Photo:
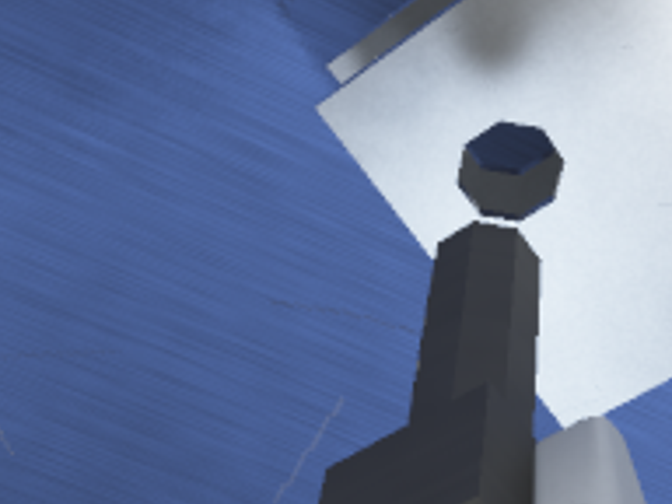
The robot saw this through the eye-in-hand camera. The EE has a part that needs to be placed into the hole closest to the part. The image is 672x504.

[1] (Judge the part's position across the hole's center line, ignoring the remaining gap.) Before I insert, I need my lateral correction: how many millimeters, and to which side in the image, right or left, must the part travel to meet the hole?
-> 3 mm, right

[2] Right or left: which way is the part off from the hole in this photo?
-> It's off to the left.

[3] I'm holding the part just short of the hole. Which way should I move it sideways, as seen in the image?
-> Right.

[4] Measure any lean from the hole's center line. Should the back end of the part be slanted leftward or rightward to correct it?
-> It should be slanted rightward.

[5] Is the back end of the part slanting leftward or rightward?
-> It slants leftward.

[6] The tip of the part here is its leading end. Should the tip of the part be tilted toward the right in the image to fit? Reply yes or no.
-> no

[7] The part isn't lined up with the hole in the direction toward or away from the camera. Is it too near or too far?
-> Too near

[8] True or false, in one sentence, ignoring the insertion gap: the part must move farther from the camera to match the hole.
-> True, it must move farther from the camera.

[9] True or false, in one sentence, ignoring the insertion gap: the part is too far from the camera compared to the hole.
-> False, it is not too far from the camera.
